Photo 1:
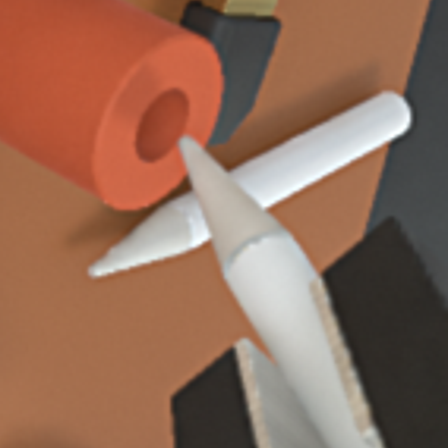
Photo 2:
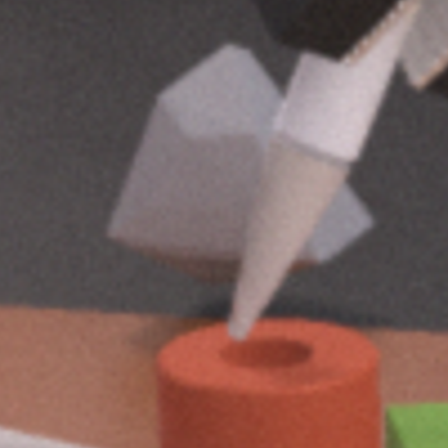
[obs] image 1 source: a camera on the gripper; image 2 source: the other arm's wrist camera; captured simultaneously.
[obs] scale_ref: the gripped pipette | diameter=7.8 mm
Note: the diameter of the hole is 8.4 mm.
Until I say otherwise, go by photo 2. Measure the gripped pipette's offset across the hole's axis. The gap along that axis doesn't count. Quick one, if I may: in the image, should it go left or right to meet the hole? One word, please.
right
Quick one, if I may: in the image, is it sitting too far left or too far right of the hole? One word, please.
left
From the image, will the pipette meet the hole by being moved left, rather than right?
No
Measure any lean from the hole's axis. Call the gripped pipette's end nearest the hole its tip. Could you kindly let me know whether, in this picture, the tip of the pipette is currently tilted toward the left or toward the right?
The tip is tilted toward the left.
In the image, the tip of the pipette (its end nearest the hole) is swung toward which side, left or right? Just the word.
left
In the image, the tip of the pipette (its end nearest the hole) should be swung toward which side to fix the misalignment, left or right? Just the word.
right
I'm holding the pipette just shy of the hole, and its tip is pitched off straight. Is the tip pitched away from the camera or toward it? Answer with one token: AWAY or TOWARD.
TOWARD
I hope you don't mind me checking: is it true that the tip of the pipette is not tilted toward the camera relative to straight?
No
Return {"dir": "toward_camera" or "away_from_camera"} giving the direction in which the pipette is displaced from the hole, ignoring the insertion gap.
{"dir": "away_from_camera"}
